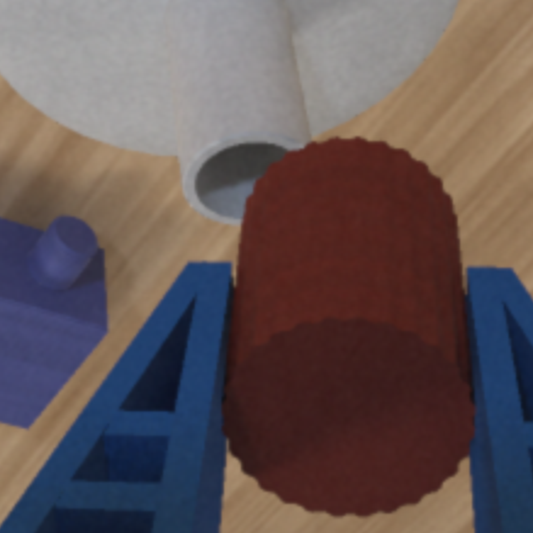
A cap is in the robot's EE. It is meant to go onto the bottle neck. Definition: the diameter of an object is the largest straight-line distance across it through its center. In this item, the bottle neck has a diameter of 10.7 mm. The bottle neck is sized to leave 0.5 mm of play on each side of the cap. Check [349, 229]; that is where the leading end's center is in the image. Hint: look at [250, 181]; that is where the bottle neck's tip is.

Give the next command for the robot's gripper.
Swing the cap's tail end 7° right and 16° away from the camera, pivoting on its leading end. Move the cap 6.7 mm left and 3.3 mm away from the camera. Then slide it straight on.
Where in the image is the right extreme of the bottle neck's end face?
[317, 169]
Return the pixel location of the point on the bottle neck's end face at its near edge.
[240, 134]
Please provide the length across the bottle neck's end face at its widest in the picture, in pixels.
136
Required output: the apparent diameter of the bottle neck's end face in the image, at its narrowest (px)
92
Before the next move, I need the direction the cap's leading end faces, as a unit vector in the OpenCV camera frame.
[0.07, -0.43, 0.90]
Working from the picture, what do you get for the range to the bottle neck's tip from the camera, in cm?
12.8 cm
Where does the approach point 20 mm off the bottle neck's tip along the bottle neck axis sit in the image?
[282, 395]
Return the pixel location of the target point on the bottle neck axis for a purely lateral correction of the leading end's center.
[264, 273]
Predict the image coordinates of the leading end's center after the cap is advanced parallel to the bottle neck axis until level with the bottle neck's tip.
[330, 138]
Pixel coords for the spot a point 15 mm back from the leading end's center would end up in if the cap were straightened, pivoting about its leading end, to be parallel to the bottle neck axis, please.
[385, 402]
